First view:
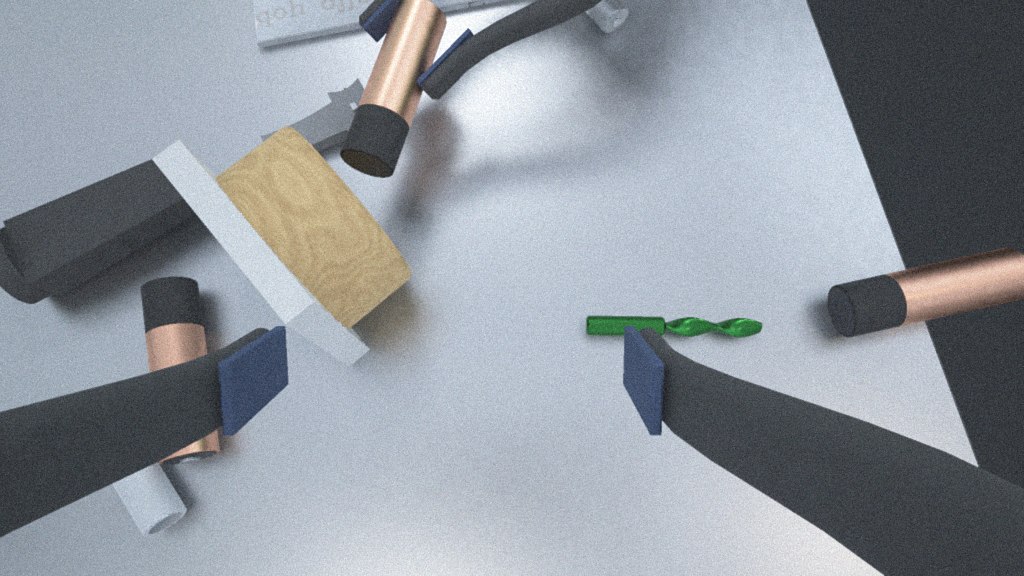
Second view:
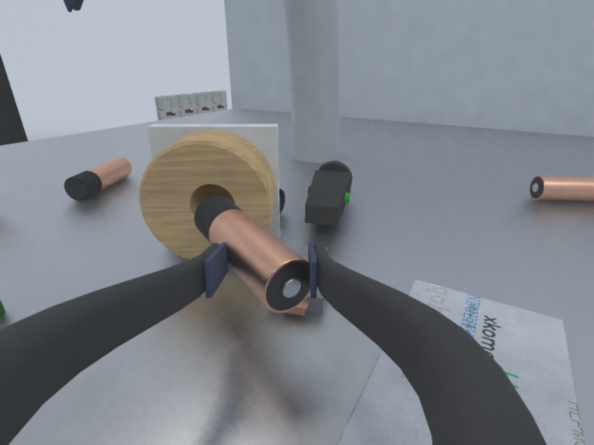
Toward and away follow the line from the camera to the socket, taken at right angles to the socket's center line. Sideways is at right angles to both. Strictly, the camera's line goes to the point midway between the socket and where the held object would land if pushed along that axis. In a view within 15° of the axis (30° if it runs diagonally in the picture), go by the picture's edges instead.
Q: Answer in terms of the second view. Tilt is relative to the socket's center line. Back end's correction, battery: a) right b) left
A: b
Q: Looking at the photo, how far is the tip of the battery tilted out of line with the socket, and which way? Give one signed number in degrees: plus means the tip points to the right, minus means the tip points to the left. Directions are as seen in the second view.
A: -28°
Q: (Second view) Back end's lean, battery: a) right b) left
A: a
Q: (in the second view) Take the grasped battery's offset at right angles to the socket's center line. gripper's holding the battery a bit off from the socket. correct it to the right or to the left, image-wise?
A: to the left
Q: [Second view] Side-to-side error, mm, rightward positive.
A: 3.5 mm
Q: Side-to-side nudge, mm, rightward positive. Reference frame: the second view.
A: -3.5 mm
